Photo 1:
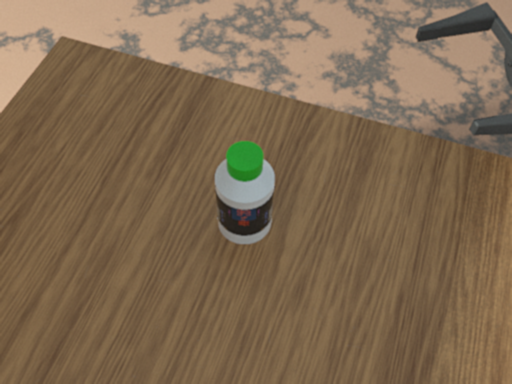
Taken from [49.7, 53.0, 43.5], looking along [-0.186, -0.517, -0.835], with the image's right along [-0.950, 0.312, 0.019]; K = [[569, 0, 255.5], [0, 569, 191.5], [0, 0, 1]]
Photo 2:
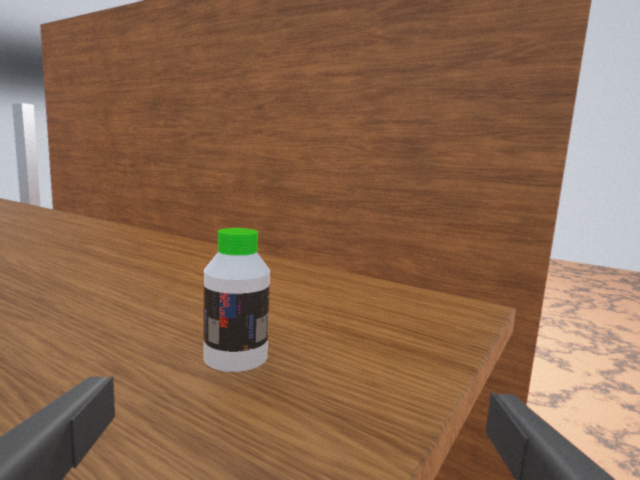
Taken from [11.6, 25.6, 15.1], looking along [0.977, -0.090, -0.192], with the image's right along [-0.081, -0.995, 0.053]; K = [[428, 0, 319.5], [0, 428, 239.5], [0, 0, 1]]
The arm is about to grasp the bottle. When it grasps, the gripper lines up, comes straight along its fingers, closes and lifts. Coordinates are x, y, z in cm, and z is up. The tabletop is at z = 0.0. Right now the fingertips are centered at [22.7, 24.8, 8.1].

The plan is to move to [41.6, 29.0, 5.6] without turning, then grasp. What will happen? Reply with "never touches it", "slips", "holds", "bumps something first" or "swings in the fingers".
holds
